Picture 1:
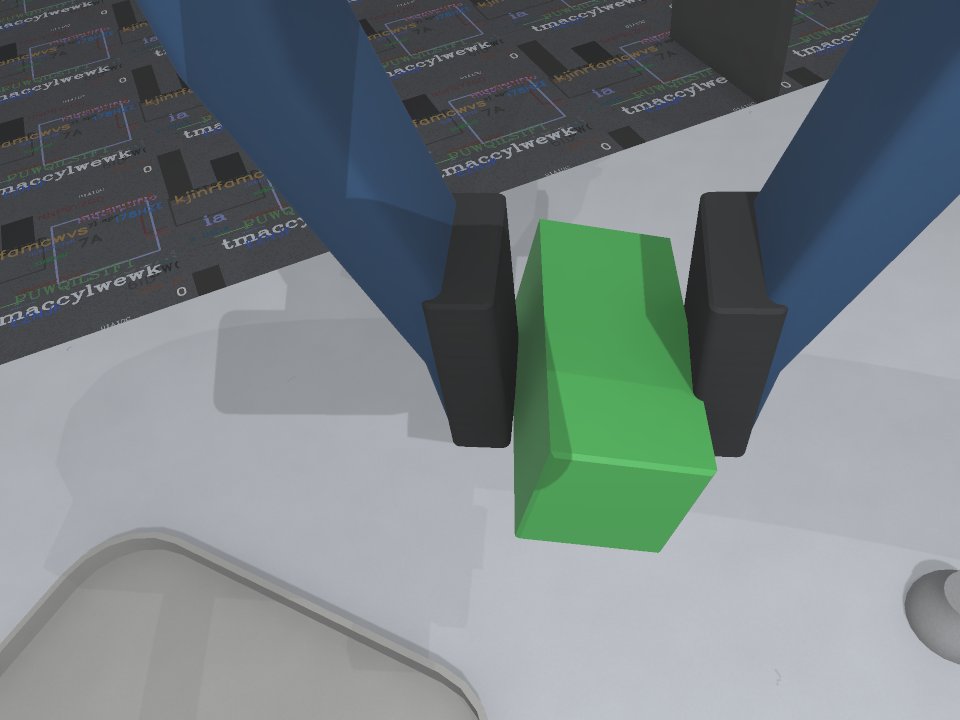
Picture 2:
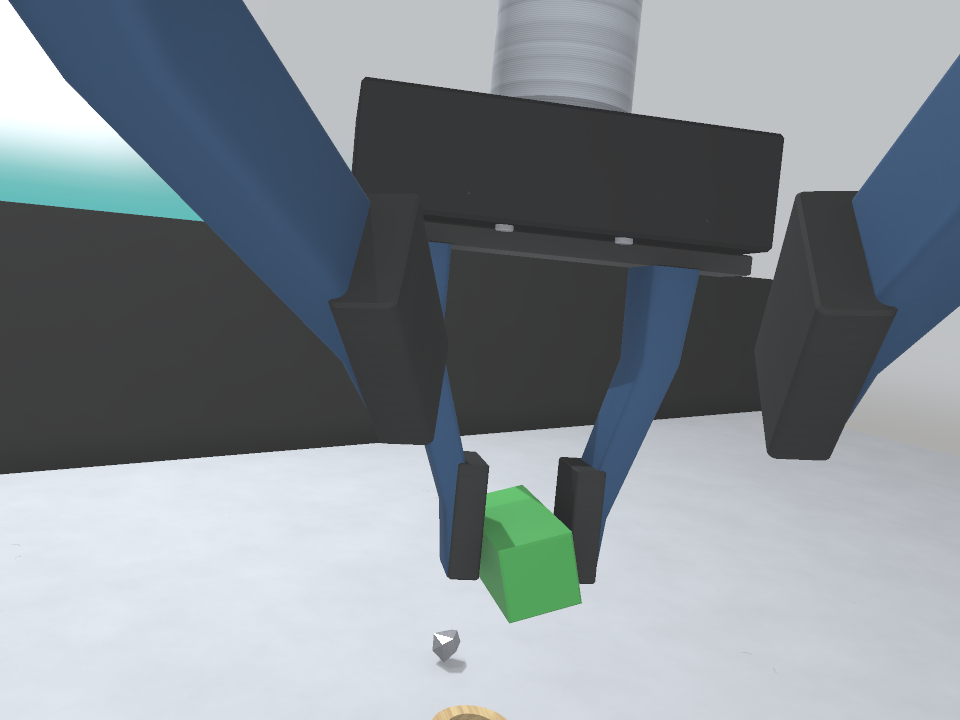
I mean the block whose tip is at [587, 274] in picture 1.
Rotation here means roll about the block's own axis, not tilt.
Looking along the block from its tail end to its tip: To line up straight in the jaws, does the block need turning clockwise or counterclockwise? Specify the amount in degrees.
15 degrees counterclockwise

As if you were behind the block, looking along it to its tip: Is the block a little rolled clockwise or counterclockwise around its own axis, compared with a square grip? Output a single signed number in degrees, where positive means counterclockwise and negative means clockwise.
-15

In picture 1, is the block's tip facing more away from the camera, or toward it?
Away

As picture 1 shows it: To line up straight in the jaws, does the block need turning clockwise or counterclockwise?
Counterclockwise
